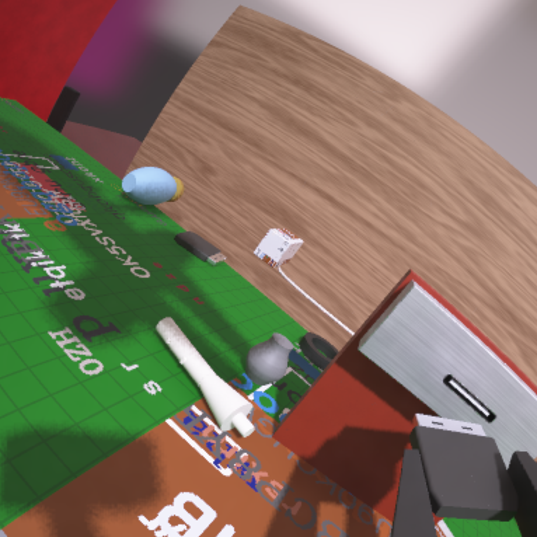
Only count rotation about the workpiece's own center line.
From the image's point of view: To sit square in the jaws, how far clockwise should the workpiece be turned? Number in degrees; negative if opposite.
-13
